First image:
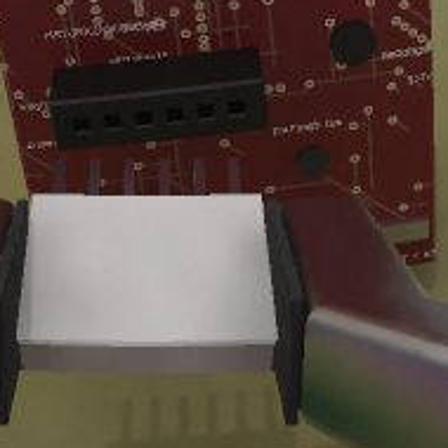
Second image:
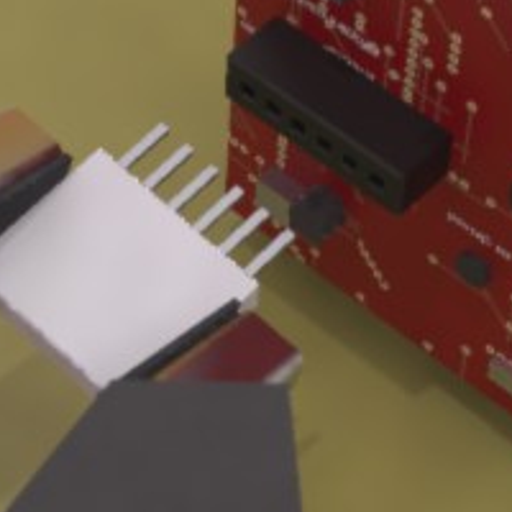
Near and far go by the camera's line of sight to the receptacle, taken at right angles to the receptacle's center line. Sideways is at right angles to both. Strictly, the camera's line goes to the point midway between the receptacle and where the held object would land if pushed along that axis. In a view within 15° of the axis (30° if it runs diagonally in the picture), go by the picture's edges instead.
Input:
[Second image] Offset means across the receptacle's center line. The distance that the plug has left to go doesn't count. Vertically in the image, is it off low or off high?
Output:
High
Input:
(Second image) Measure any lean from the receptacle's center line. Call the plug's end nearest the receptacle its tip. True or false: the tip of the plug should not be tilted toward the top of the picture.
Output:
True
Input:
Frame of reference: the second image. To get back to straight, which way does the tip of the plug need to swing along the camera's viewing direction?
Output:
Away from the camera
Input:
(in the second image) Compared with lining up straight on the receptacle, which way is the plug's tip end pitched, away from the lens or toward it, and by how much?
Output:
Toward the lens, 7.6°
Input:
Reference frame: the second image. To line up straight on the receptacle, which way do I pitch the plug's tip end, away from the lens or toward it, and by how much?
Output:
Away from the lens, 7.6°
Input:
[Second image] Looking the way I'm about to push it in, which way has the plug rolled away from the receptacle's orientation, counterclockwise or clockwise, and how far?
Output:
Clockwise, 7.3°.
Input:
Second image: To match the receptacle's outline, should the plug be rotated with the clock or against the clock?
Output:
against
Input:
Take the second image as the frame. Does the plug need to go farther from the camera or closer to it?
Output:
Farther from the camera, by 1.1 mm.
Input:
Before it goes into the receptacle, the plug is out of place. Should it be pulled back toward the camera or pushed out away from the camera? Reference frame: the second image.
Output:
Pushed out
